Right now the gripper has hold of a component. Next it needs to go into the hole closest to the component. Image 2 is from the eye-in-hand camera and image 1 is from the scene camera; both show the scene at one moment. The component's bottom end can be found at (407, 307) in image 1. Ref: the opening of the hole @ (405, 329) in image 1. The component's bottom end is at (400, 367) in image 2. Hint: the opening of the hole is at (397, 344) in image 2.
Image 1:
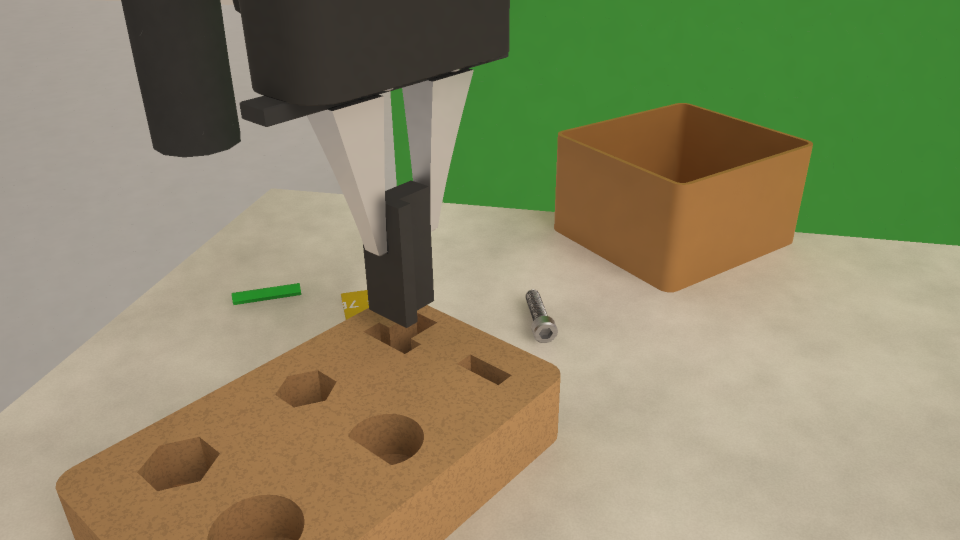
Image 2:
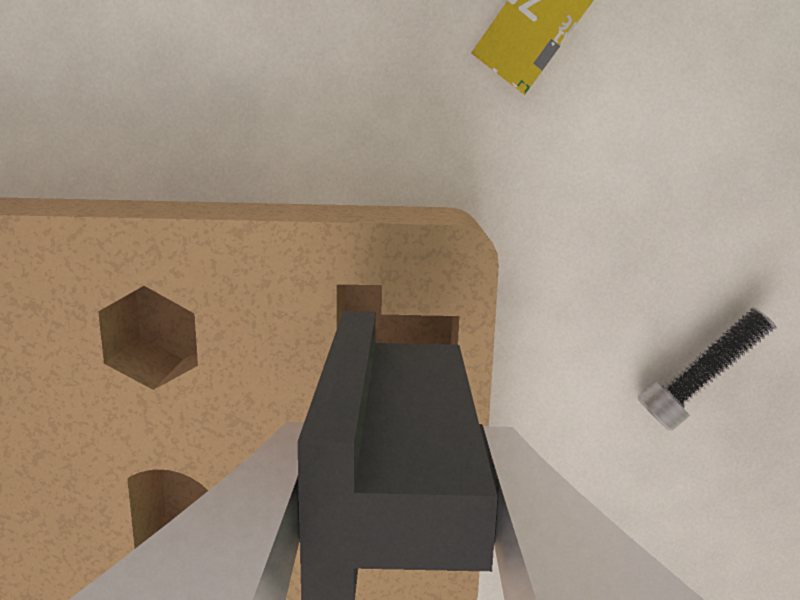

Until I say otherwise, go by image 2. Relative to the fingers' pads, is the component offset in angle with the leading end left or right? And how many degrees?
0 degrees
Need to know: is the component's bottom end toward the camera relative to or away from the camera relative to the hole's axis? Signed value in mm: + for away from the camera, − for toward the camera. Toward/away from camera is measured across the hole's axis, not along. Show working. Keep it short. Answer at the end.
Image 2: leading end at (400, 367), hole at (397, 344)
Image 1: leading end at (407, 307), hole at (405, 329)
Let g be the gap along the axis, d the offset away from image 2's camera, and s the offset to the right in image 2
s ≈ 0.9 mm
In image 2 it looks 4.6 mm out along the axis: 0.32 g + 0.95 d - 0.01 s = 4.6
In image 1 it looks 9.4 mm out along the axis: 0.84 g - 0.41 d + 0.36 s = 9.4
Solving: g = 11.3 mm, d = 1.0 mm
Answer: 1.0
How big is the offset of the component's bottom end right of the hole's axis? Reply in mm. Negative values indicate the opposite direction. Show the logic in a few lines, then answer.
Leading end at (400, 367), hole at (397, 344)
Gap along the axis ≈ 11.4 mm
Pushed straight in, it lands at (401, 348)
Its miss has a component of 3.9 px right
Scale that way ≈ 4.61 px/mm
Offset = 3.9 / 4.61 = 0.8 mm
Answer: 0.8
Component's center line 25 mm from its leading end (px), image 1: (403, 256)
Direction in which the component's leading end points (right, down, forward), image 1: [0.01, 0.88, 0.48]
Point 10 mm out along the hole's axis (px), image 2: (396, 360)
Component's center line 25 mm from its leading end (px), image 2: (399, 423)
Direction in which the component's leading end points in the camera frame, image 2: [0.01, -0.26, 0.96]
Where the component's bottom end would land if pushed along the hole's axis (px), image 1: (408, 329)
